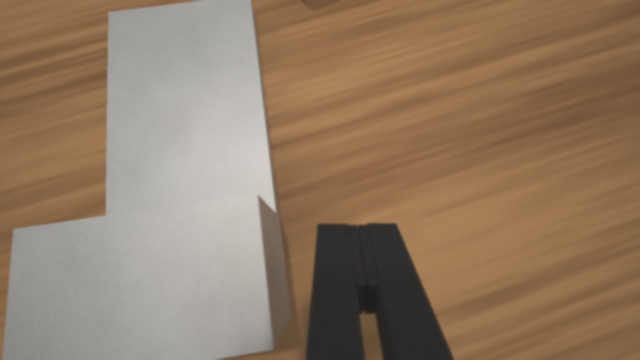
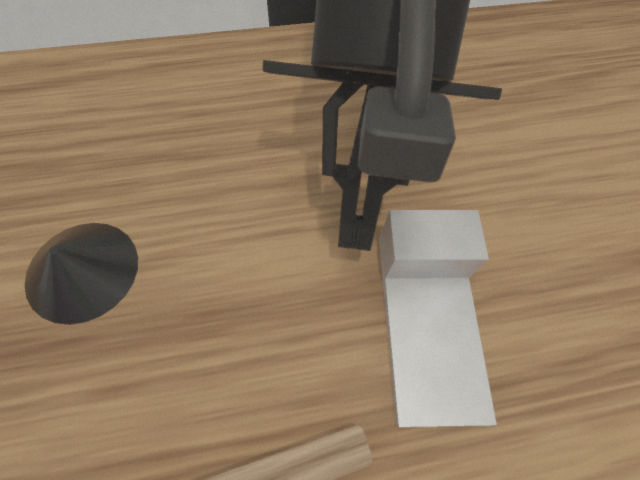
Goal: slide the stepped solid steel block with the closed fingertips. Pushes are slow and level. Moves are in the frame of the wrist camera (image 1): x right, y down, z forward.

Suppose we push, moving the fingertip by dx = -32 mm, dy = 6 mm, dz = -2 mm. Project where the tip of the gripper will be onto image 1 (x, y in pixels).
(237, 262)

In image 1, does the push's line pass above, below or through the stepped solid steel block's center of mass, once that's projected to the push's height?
Below it

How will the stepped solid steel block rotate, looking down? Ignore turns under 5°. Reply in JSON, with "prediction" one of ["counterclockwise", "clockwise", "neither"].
{"prediction": "clockwise"}
